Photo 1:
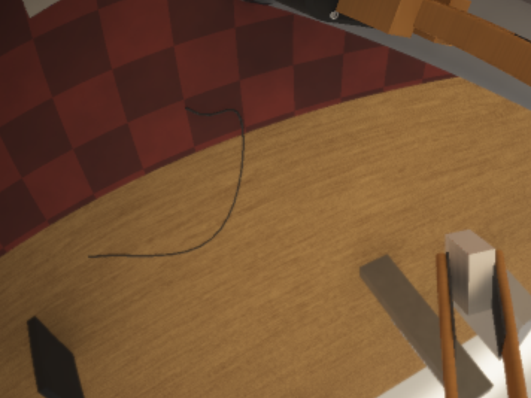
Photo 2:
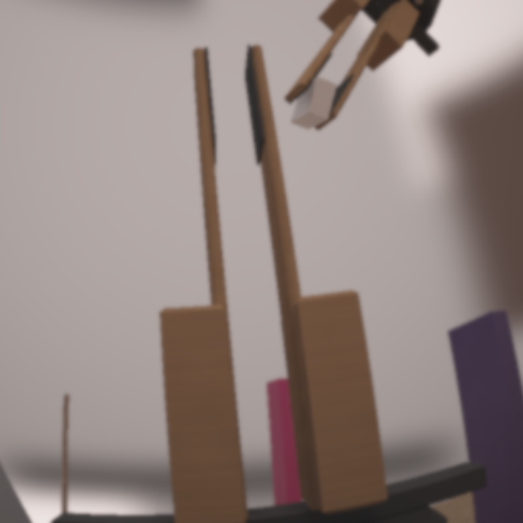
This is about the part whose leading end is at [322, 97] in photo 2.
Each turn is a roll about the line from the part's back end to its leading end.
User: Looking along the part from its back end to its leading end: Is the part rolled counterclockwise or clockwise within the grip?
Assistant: clockwise
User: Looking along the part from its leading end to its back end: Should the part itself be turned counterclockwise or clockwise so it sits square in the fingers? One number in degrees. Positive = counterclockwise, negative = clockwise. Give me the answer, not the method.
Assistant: -23
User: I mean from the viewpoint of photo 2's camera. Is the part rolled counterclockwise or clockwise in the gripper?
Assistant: counterclockwise
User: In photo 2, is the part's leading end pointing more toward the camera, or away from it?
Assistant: toward
